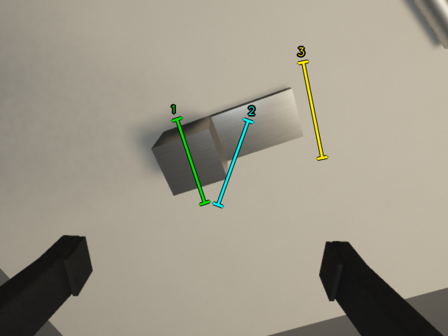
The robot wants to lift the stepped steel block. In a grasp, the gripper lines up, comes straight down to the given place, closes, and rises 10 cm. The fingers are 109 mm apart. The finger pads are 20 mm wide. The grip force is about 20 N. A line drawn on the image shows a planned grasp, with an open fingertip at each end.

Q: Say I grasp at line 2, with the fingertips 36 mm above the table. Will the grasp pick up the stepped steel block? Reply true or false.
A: false
